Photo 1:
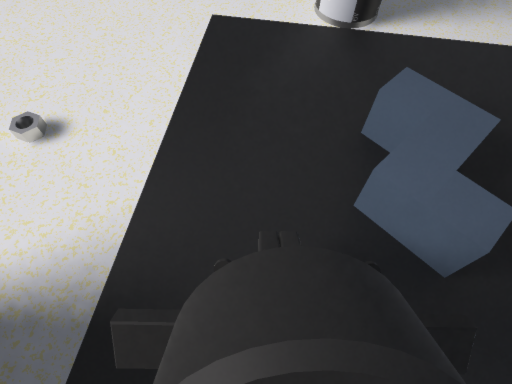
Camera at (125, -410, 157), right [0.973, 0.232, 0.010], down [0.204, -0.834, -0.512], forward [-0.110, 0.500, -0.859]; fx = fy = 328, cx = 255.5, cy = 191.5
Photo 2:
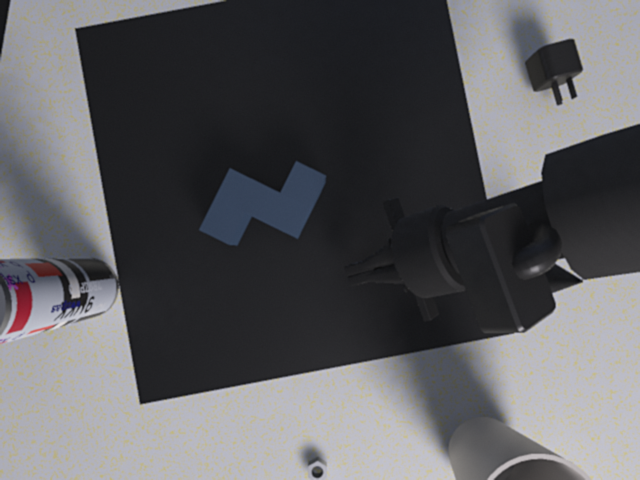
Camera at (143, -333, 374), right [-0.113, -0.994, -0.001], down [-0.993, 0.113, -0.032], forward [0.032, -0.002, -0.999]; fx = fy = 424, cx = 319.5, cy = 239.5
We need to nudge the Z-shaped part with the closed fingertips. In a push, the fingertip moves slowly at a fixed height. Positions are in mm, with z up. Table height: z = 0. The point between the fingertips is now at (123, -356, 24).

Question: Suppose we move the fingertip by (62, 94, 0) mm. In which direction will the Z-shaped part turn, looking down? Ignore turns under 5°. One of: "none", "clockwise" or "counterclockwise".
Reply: clockwise
